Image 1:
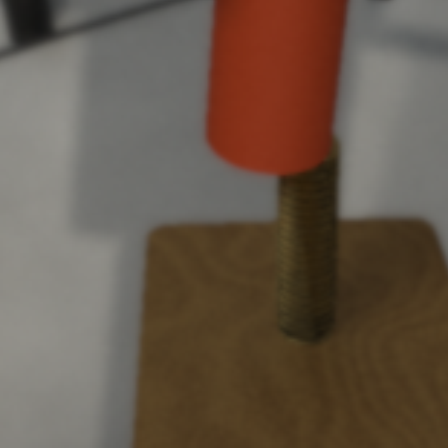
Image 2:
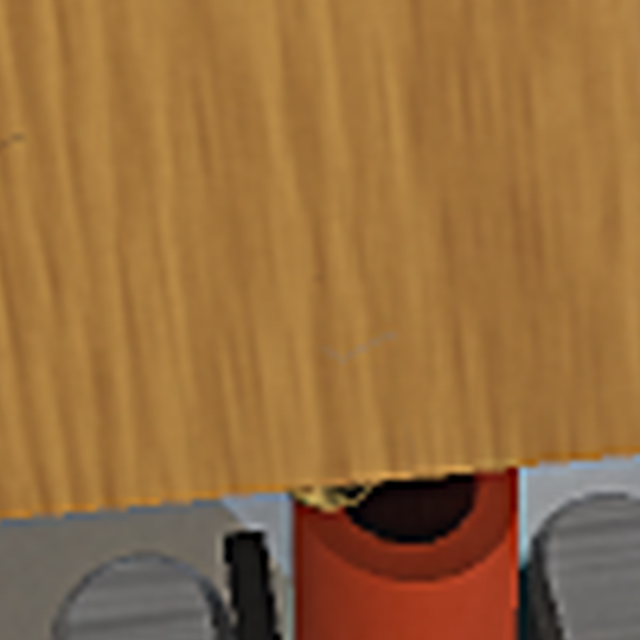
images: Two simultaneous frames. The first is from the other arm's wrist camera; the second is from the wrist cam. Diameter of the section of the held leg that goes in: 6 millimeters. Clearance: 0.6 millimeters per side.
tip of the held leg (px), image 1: (309, 141)
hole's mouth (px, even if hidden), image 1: (268, 135)
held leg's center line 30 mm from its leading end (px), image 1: (303, 397)
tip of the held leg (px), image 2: (326, 457)
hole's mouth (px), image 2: (403, 472)
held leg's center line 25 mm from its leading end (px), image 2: (280, 93)
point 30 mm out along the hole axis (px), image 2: (402, 8)
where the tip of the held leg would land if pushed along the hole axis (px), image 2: (326, 468)
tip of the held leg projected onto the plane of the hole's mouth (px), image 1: (310, 134)
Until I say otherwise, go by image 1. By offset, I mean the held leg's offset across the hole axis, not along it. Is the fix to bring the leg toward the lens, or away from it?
Toward the lens, 1 mm.
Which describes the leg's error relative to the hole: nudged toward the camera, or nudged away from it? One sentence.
It's nudged away from the camera.
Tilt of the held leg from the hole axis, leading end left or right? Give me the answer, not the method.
left
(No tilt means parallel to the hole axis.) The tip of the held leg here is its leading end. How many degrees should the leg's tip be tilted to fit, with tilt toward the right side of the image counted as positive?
4°
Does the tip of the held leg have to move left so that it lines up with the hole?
yes
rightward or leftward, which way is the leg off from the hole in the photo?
rightward
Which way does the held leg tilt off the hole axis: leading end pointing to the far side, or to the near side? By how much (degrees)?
far side, 1°
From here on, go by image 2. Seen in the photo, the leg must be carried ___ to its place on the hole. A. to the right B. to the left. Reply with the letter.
A
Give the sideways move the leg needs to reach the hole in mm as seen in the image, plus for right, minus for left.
+4 mm
